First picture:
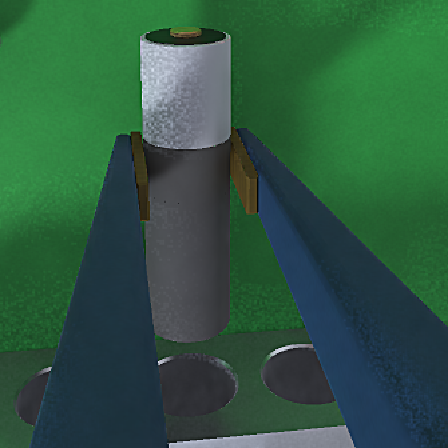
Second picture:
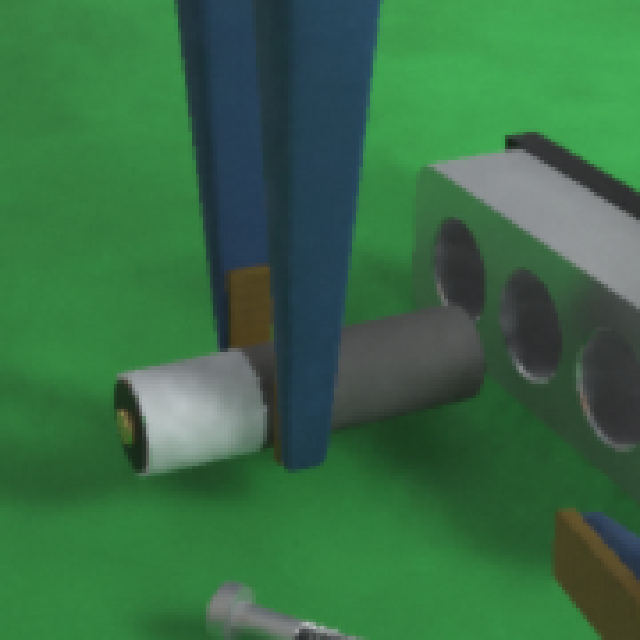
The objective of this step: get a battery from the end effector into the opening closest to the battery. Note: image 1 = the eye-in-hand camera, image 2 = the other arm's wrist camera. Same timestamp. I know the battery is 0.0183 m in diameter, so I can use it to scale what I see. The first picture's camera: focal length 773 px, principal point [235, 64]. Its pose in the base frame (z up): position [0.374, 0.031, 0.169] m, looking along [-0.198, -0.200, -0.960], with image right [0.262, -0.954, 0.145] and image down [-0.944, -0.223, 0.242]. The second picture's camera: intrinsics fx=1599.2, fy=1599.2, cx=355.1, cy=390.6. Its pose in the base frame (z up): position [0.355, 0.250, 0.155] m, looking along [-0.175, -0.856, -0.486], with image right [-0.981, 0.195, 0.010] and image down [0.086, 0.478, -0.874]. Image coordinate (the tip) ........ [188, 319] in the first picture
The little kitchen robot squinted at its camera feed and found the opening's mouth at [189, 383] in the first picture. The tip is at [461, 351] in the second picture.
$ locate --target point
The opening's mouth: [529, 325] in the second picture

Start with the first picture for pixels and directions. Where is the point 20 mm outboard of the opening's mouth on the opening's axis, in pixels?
[188, 303]

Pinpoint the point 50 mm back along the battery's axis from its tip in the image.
[186, 105]

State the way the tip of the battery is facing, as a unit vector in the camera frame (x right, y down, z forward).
[-0.01, 0.97, 0.24]

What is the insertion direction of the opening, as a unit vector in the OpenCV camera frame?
[-0.01, 0.97, 0.24]

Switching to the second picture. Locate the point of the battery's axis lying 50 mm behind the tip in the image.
[211, 407]

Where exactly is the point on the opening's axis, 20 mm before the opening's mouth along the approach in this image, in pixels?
[437, 346]

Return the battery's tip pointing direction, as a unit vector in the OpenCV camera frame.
[0.90, -0.21, 0.39]

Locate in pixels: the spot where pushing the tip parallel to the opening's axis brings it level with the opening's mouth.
[528, 335]

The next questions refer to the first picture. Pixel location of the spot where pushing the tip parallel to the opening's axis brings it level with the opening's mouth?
[189, 376]

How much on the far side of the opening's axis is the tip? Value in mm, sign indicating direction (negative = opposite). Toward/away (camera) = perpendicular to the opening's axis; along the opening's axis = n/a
2

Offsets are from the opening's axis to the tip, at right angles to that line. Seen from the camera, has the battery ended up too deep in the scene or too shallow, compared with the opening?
Too deep

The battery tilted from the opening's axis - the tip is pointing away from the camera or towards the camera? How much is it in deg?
0°

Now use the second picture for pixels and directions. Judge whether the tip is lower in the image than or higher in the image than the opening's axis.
lower
